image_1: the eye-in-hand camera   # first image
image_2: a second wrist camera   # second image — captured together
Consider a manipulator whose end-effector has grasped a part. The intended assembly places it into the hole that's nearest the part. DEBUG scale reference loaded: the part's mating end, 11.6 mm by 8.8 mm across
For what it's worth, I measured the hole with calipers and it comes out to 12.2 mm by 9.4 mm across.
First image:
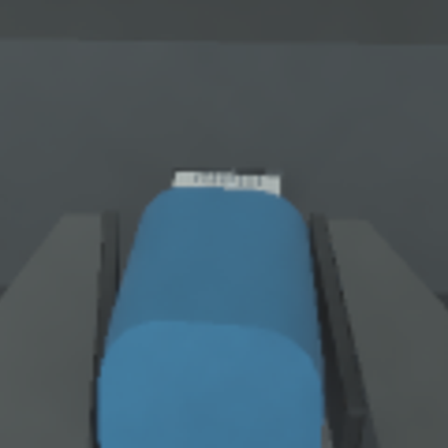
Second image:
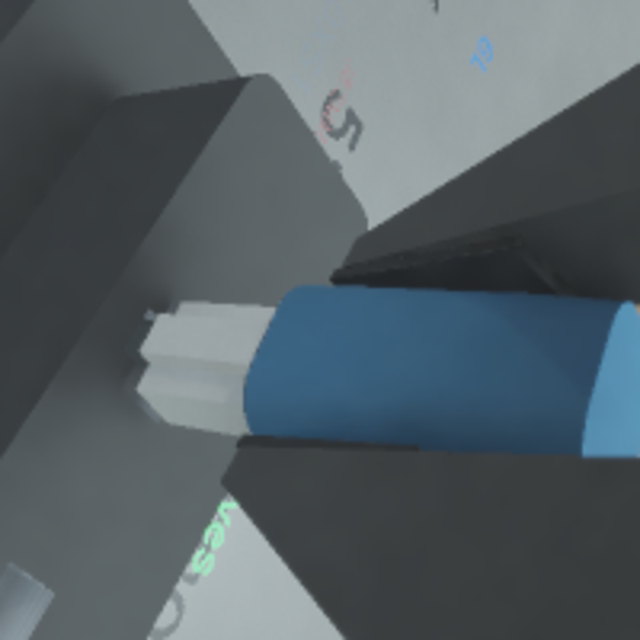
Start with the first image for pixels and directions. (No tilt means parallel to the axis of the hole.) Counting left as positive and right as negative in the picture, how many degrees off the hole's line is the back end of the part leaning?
5°
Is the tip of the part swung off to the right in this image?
Yes.
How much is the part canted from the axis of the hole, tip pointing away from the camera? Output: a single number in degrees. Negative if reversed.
6
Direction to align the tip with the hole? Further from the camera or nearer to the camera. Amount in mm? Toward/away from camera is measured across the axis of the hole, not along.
0.0 mm
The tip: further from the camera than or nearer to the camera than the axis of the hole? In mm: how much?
0.0 mm
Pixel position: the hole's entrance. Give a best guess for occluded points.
(227, 198)
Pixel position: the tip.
(227, 202)
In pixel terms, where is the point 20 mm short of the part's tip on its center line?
(221, 277)
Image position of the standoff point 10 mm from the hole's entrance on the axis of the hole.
(233, 241)
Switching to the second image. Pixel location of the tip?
(172, 361)
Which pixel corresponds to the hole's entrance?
(166, 360)
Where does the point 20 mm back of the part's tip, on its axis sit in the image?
(338, 381)
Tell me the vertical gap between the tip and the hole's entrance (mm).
1.0
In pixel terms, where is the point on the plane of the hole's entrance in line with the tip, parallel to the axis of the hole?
(166, 360)
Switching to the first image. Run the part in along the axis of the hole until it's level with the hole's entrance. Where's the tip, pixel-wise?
(227, 198)
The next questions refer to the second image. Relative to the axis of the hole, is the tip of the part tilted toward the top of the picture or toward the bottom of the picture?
Down
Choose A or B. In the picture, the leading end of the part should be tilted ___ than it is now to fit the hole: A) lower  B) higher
B
